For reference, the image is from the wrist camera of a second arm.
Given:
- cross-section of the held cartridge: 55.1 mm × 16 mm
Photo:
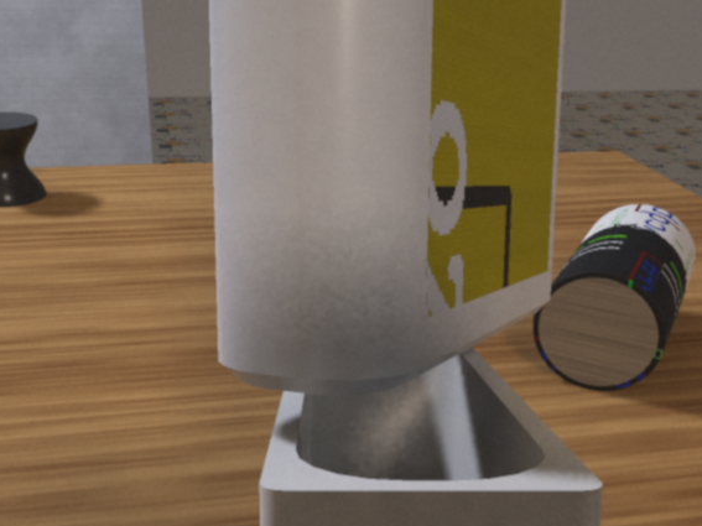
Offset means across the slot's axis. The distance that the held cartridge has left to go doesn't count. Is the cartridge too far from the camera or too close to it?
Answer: Too far from the camera, by 4.5 mm.
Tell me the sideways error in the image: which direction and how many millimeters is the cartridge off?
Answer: Right, 1.8 mm
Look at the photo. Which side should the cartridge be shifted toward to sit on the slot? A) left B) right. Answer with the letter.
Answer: A
